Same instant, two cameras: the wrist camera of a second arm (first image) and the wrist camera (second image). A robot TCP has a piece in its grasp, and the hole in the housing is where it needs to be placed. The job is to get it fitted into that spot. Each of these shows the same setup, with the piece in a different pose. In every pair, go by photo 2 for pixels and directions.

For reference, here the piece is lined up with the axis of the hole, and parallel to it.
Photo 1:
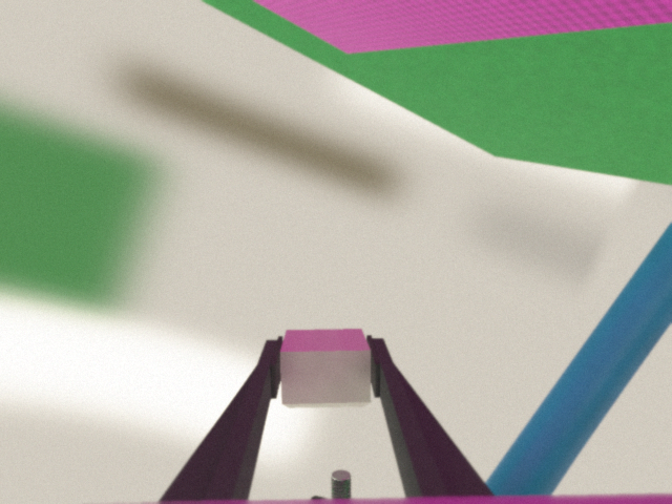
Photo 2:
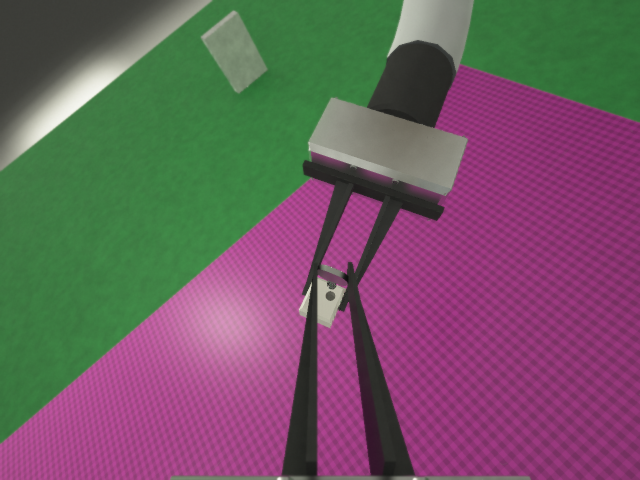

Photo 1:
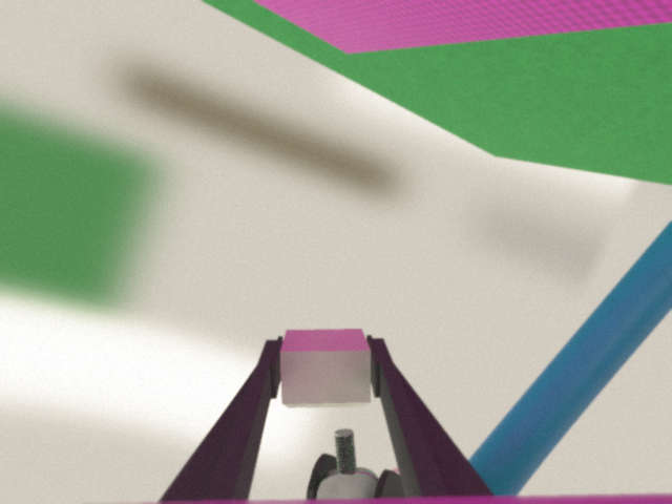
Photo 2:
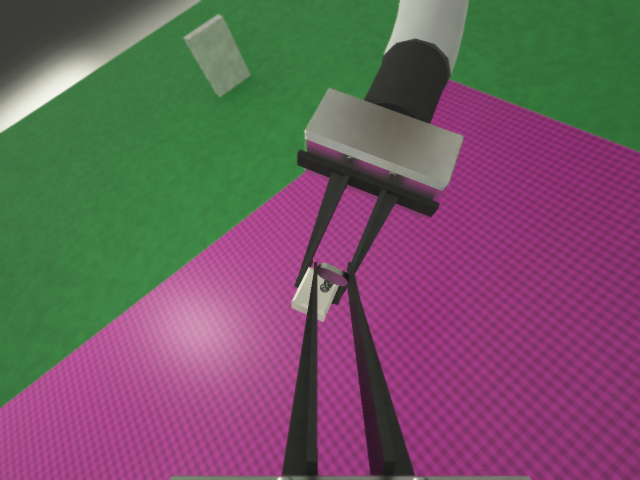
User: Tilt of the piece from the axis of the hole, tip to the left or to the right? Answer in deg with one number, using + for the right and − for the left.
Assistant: -5
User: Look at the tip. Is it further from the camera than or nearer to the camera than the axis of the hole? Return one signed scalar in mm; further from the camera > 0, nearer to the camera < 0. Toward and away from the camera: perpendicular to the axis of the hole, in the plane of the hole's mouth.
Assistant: -3.3
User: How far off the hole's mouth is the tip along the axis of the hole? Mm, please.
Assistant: 11.6 mm

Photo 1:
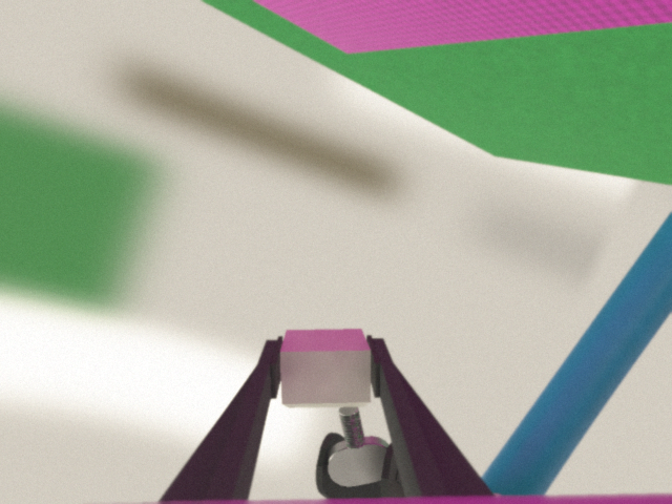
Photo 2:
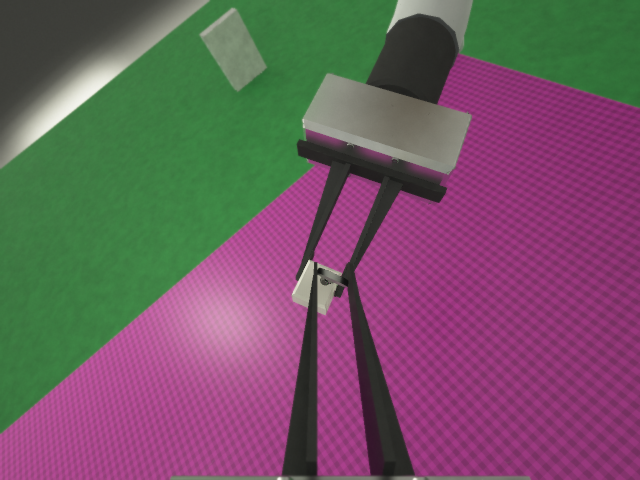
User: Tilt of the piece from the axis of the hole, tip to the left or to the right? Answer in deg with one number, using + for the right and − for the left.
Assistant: -6
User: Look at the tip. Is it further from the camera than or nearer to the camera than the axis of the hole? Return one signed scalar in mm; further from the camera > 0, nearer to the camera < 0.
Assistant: -0.4
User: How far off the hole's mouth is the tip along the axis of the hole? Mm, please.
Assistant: 3.4 mm

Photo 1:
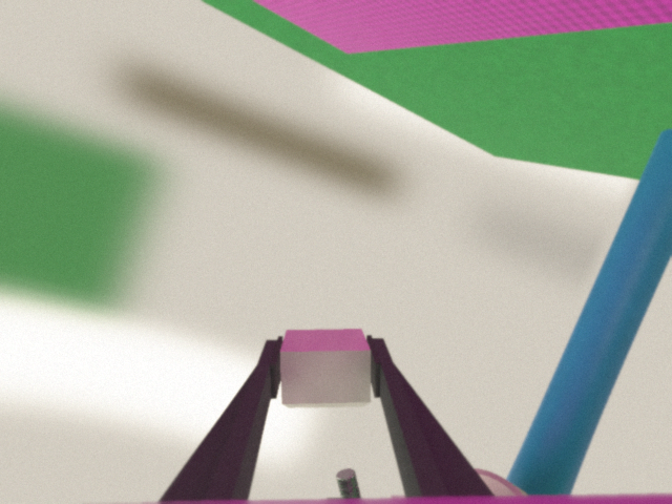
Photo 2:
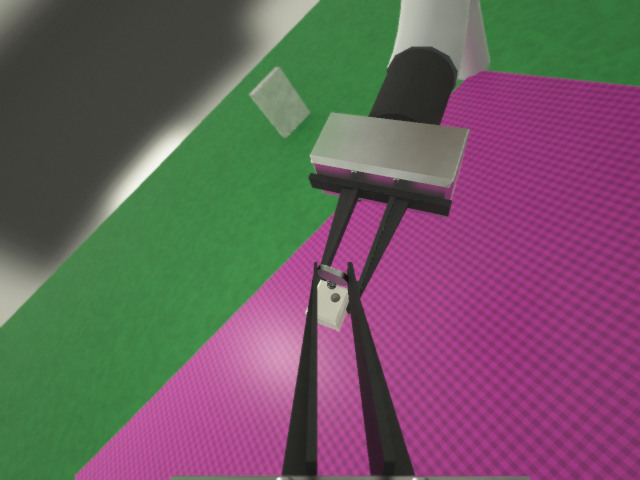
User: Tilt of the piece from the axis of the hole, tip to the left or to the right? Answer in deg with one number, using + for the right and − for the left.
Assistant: -9
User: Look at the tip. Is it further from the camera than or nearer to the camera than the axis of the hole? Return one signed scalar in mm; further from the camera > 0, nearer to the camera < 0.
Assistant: -1.3
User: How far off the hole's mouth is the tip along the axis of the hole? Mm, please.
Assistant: 23.0 mm
